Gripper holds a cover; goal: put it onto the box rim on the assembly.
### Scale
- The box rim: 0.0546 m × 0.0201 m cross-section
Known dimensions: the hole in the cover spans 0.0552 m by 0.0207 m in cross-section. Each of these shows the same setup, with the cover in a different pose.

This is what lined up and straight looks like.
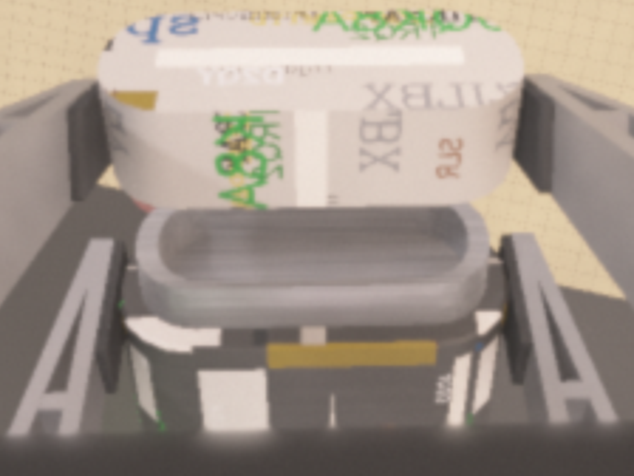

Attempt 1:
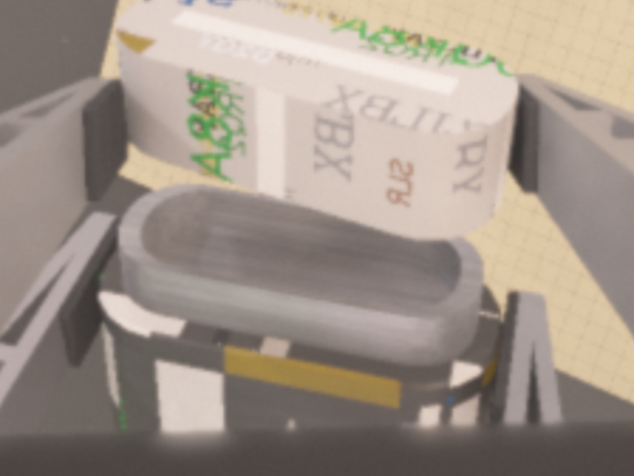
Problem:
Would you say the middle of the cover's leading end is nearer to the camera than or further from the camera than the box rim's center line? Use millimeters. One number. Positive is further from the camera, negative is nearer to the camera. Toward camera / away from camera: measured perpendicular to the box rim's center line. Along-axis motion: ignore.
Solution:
5
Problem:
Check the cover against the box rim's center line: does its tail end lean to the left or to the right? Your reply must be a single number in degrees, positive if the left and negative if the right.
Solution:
0
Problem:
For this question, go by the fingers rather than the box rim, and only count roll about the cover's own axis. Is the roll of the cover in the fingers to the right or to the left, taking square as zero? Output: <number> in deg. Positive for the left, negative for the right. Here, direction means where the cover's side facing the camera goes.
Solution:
26
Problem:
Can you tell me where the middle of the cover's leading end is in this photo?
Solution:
x=308, y=153
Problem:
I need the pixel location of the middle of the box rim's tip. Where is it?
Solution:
x=299, y=245
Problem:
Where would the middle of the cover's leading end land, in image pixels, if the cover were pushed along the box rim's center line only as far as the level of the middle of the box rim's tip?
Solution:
x=306, y=224
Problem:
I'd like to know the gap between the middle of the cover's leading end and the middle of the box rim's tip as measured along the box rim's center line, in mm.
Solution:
13 mm

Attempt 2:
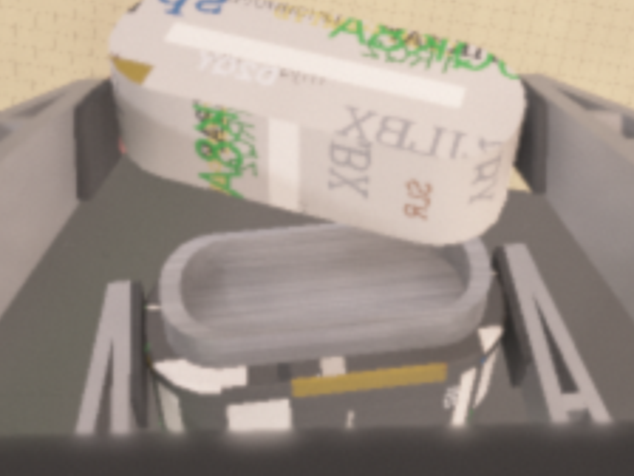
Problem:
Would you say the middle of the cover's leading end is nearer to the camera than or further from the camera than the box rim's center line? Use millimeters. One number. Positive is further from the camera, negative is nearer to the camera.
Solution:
1
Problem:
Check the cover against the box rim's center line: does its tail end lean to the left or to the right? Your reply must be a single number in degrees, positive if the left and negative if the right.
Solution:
0
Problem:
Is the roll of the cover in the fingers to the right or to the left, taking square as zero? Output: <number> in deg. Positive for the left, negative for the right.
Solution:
18
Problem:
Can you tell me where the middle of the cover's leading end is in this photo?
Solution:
x=311, y=152
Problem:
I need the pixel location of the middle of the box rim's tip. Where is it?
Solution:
x=327, y=273
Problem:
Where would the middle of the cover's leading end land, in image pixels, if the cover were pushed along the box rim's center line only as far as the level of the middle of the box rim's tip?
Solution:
x=310, y=267
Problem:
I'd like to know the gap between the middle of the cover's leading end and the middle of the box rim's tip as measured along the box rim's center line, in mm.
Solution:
29 mm

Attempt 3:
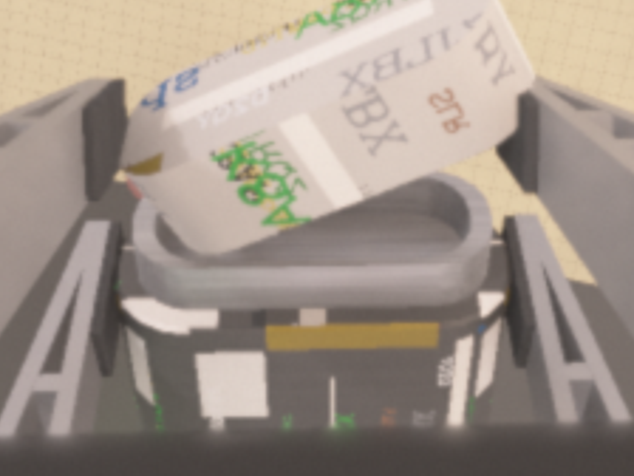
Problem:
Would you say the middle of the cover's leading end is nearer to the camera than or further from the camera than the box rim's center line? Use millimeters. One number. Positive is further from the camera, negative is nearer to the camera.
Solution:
0
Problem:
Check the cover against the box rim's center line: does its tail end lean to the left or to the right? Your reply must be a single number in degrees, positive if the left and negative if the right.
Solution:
27
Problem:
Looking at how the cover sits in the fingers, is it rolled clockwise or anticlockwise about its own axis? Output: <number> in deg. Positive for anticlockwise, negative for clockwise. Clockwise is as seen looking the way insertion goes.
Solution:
0
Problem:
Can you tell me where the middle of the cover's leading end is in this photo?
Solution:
x=350, y=150
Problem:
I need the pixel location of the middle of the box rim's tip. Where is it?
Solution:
x=313, y=216
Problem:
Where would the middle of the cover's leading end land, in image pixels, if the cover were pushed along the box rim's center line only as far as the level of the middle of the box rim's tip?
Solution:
x=349, y=215
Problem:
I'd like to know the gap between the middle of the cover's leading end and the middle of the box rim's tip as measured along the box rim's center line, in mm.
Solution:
13 mm

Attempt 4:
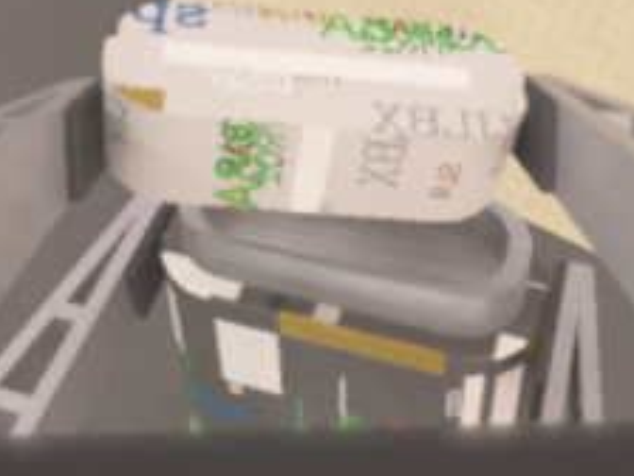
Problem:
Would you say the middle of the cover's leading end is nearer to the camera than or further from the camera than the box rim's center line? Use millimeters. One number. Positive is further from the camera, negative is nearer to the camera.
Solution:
2
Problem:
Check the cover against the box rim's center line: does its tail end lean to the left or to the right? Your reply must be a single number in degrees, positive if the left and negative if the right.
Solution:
-9
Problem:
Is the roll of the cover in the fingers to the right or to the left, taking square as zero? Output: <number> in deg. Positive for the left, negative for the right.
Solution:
0
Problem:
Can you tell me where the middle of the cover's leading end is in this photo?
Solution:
x=305, y=152
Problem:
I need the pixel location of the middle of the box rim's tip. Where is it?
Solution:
x=351, y=216
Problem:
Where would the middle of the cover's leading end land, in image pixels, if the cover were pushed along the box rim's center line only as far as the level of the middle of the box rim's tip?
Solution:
x=307, y=208
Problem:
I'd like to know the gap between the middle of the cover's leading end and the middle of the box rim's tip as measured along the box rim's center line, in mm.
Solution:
12 mm
